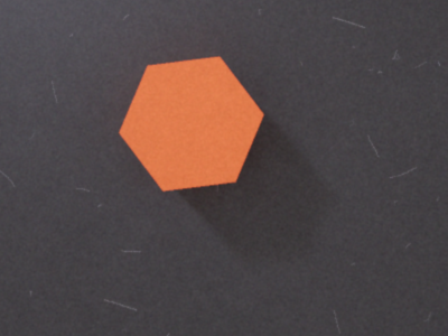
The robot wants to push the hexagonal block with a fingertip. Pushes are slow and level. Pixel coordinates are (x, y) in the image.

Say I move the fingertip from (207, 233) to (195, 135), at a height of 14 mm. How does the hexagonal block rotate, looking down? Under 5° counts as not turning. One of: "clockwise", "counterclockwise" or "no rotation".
no rotation
